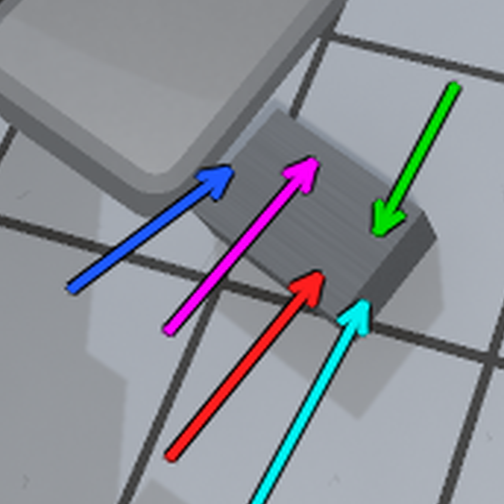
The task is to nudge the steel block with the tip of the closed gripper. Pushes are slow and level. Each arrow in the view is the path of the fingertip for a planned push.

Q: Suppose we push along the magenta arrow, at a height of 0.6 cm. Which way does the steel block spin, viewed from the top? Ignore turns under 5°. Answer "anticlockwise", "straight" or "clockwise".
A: clockwise
